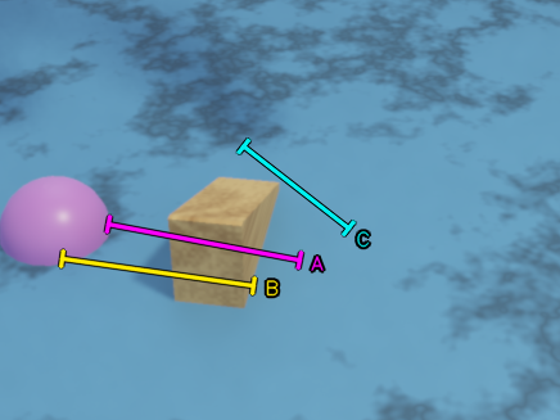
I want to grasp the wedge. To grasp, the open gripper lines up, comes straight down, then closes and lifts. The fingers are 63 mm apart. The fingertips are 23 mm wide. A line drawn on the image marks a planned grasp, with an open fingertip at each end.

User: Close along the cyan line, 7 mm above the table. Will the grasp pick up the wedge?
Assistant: No.
